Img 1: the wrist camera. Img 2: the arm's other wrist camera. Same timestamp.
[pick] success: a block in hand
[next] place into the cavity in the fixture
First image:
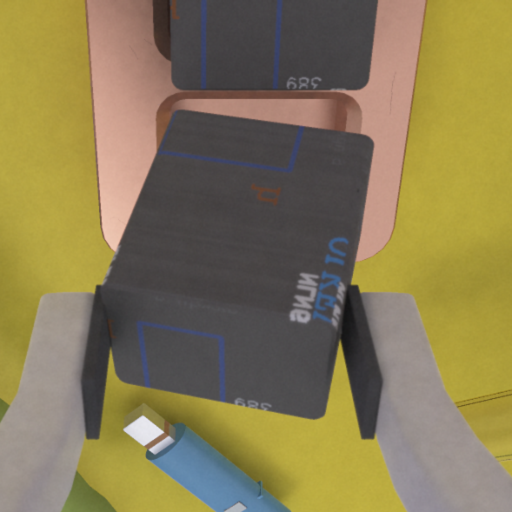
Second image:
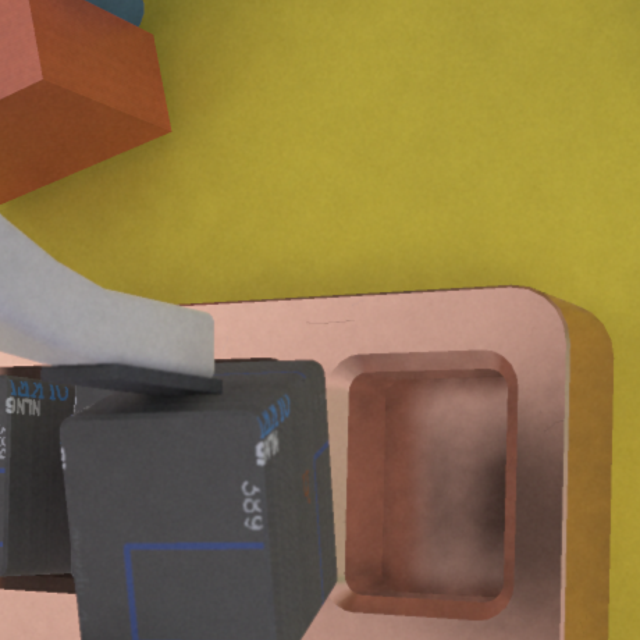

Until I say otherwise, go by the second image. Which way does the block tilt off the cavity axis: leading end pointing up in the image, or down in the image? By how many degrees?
up, 14°

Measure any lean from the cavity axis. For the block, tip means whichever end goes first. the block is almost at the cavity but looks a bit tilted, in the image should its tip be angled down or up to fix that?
its tip should be angled down.

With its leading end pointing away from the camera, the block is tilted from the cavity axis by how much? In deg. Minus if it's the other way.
17

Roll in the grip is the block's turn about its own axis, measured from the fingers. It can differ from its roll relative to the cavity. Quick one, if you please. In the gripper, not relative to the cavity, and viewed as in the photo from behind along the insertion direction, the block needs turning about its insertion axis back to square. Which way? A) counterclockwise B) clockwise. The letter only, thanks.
B

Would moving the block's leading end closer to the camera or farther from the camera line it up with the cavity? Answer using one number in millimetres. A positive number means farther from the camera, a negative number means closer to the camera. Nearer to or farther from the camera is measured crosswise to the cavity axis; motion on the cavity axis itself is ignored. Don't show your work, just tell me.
-9.9

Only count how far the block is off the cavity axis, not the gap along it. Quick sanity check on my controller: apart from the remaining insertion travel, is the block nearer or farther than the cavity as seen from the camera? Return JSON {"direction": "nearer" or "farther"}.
{"direction": "farther"}
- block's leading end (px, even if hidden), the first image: (269, 175)
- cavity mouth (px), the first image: (257, 166)
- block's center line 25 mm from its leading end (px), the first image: (225, 324)
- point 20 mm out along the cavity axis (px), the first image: (264, 231)
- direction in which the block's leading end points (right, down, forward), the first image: [0.25, -0.76, 0.60]
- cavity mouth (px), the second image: (416, 484)
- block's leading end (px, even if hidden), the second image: (247, 477)
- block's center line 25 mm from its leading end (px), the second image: (182, 538)
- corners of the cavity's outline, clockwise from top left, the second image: (341, 371), (501, 366), (496, 604), (336, 594)
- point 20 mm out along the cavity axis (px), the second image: (339, 479)
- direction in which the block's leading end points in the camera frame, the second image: [0.26, -0.23, 0.94]
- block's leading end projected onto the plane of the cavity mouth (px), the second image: (341, 482)
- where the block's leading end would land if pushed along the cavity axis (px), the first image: (260, 106)

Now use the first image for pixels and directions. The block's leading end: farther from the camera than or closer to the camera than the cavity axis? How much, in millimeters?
closer, 9.8 mm

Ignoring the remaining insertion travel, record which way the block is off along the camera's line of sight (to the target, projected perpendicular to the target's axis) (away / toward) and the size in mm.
Toward, 9.8 mm
